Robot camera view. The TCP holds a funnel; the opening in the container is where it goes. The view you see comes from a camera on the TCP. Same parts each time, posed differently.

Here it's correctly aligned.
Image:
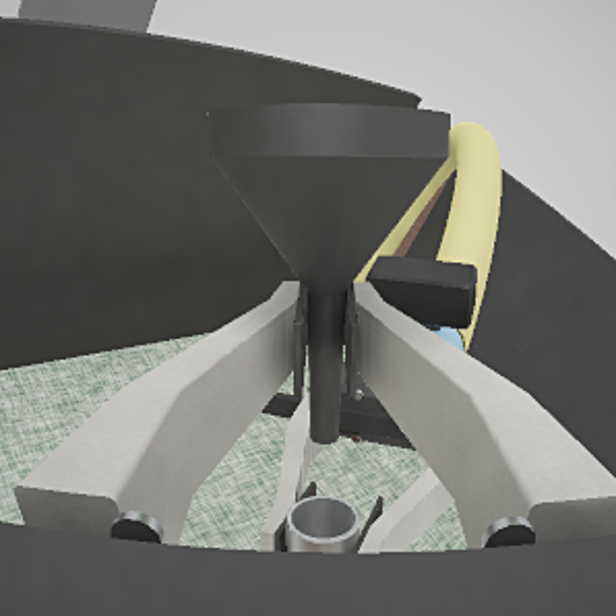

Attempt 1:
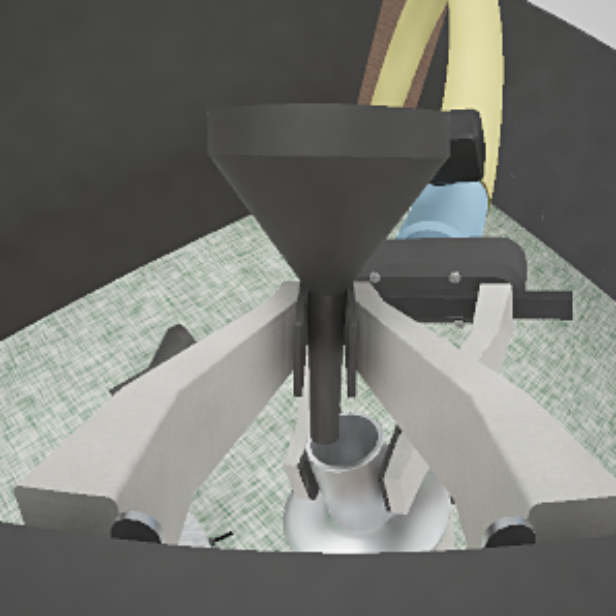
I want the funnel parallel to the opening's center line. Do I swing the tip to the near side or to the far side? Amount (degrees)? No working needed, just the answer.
far side, 13 degrees

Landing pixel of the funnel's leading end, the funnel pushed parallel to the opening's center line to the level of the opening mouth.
(327, 445)

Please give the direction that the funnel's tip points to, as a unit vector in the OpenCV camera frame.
[-0.01, 0.95, 0.32]

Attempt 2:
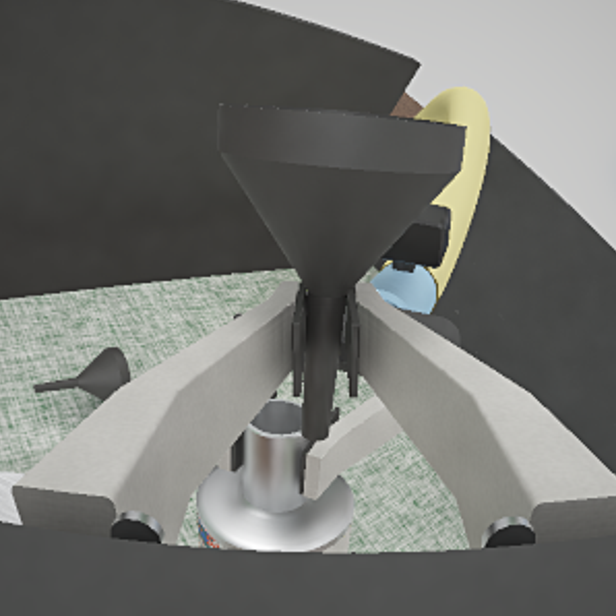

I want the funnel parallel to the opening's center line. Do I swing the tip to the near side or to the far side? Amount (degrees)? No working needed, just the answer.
0 degrees

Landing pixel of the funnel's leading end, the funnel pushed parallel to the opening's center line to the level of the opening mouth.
(313, 453)

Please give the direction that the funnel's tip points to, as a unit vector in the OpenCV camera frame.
[-0.08, 0.92, 0.38]

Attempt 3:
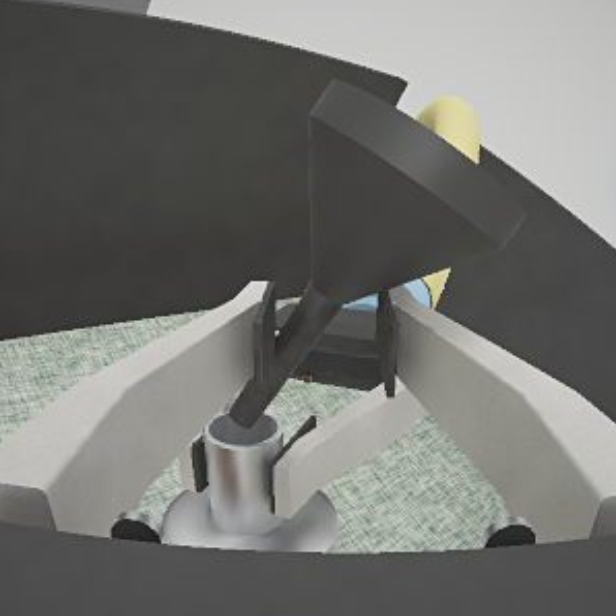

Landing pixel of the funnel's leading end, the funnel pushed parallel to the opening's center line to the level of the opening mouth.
(241, 432)

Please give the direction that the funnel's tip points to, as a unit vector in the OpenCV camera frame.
[-0.56, 0.79, 0.25]

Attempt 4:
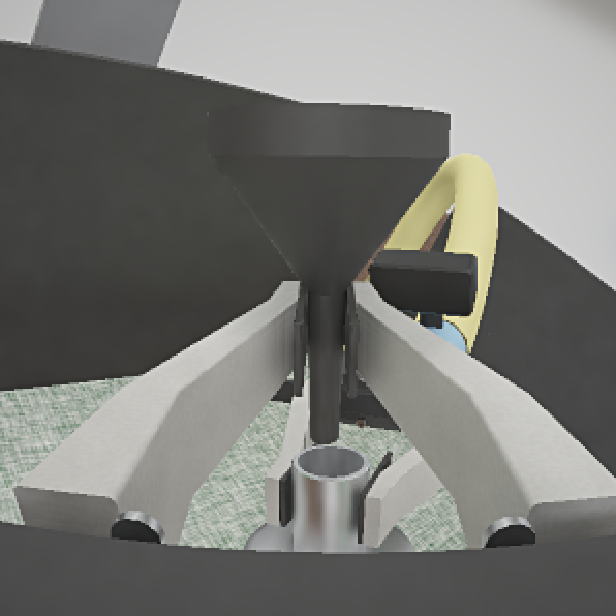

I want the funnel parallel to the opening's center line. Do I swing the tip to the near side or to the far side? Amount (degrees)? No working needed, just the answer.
near side, 7 degrees

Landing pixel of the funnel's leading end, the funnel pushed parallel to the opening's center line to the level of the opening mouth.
(324, 468)

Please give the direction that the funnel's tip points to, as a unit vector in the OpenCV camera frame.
[-0.01, 0.95, 0.32]

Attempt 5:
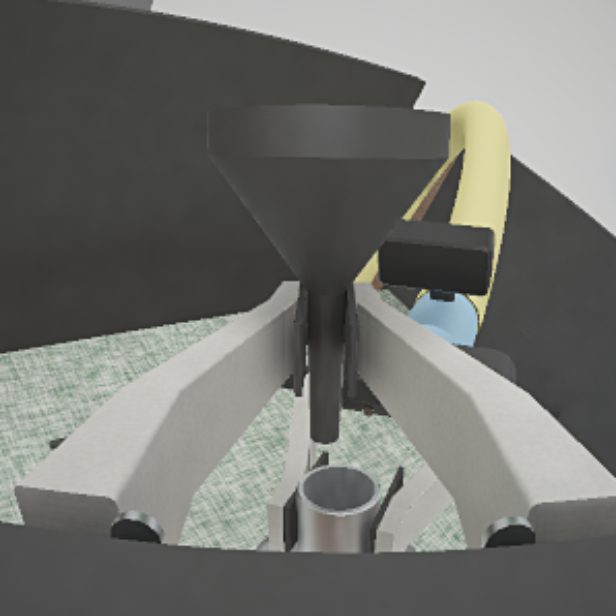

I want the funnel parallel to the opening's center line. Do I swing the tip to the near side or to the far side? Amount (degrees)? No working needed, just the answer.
0 degrees

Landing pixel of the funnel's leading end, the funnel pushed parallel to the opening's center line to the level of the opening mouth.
(324, 464)

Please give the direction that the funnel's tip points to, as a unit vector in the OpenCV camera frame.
[-0.01, 0.94, 0.33]

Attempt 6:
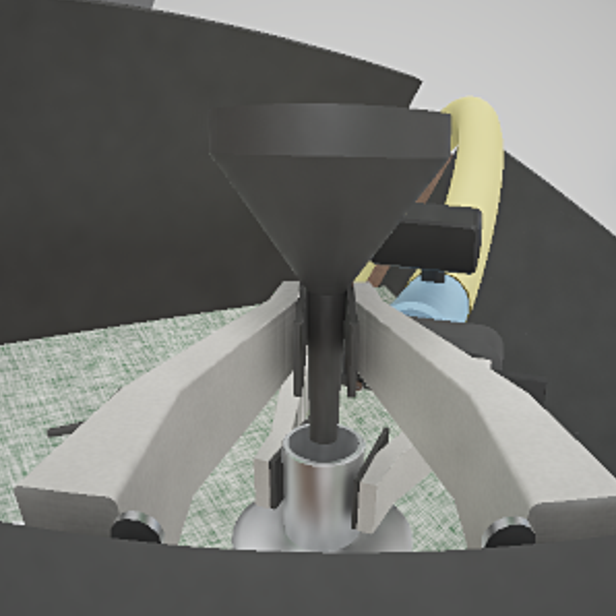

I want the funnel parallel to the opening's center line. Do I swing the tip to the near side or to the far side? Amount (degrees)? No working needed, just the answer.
0 degrees

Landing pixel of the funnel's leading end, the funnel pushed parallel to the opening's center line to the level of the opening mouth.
(323, 438)

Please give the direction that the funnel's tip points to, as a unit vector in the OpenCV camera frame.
[-0.02, 0.95, 0.32]

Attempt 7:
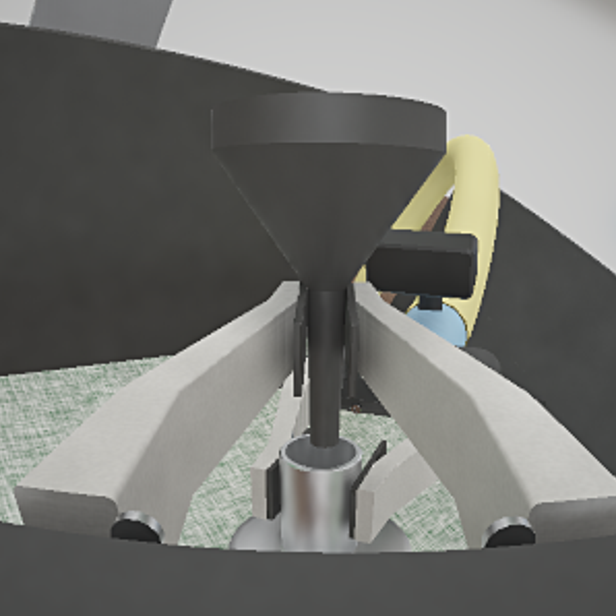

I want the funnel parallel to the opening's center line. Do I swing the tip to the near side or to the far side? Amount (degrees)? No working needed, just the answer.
0 degrees

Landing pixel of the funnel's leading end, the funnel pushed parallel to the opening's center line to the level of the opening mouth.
(324, 450)

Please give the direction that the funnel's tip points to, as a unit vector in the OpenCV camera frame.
[-0.01, 0.97, 0.24]
